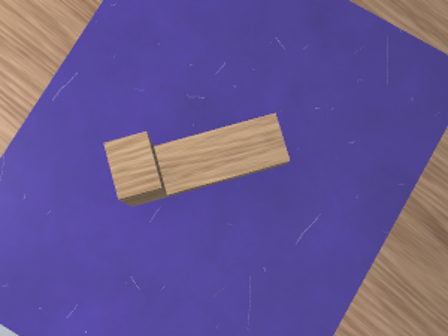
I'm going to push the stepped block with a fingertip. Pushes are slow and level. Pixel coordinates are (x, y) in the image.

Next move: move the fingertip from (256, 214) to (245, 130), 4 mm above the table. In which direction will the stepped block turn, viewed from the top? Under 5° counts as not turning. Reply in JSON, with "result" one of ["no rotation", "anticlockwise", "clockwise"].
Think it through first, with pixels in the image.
In the image, it goes mostly up.
The center of mass is at (177, 164).
The push's line passes right of the center of mass.
Pushing up, right of the center of mass, turns it counterclockwise.
Answer: {"result": "anticlockwise"}
